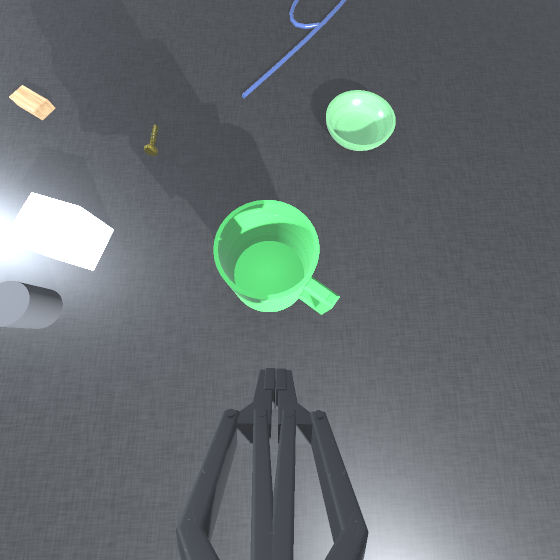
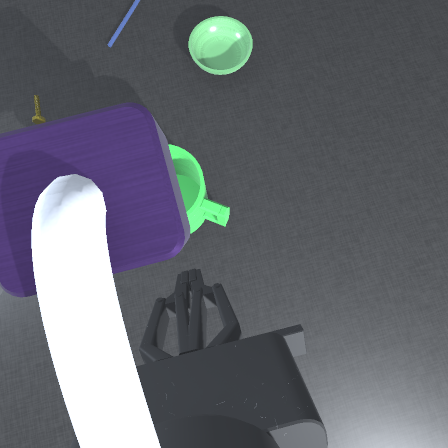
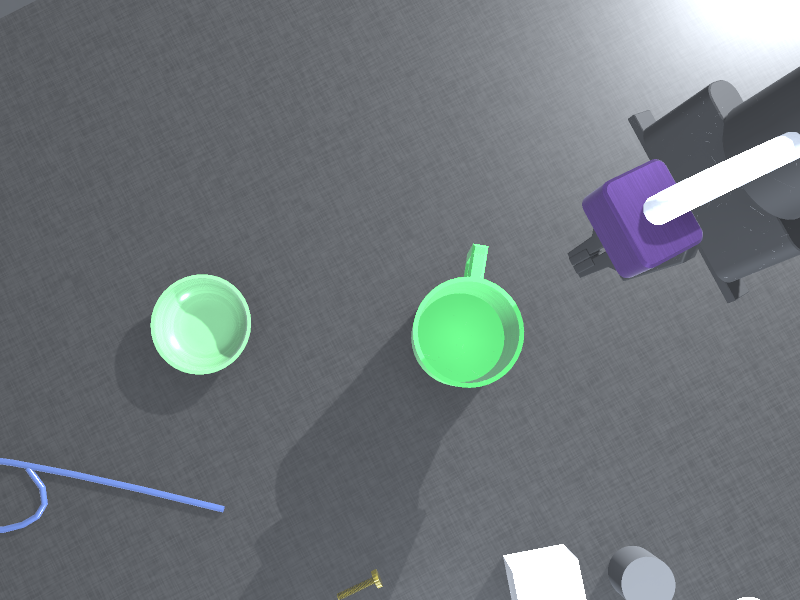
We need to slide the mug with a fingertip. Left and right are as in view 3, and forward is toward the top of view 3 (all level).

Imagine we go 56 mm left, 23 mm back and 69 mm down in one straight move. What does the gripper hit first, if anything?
The mug
